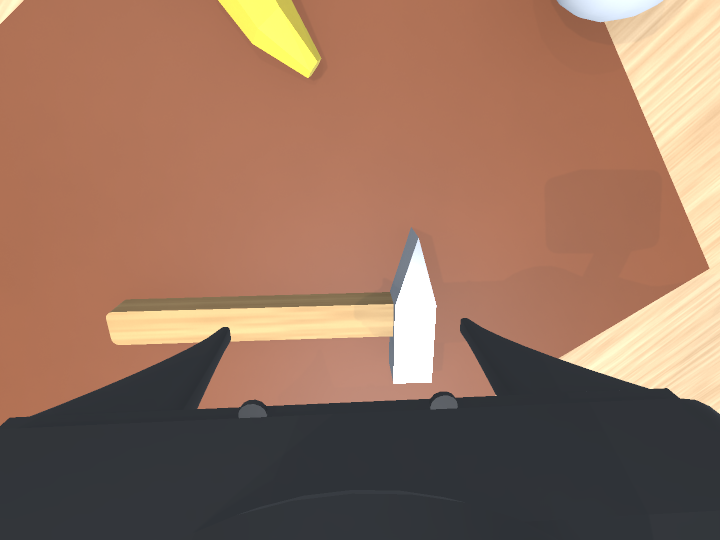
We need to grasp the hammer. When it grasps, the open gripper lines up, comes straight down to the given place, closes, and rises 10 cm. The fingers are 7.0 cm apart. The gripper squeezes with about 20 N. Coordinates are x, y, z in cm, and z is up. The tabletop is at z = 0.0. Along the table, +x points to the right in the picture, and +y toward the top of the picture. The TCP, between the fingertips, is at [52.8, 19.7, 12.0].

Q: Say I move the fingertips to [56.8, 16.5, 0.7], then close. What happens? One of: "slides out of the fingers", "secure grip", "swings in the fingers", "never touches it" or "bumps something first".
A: secure grip

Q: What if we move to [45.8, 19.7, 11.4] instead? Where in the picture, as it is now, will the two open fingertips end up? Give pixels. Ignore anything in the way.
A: [9, 328] and [238, 319]

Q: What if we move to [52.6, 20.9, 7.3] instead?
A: [251, 249] and [425, 244]

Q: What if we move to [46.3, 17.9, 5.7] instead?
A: [128, 303] and [282, 298]

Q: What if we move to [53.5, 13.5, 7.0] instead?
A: [288, 397] and [434, 391]

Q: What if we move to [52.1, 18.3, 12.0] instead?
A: [213, 372] and [435, 363]

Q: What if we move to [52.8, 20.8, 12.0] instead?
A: [226, 300] and [463, 292]

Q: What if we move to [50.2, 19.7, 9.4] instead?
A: [178, 299] and [372, 292]
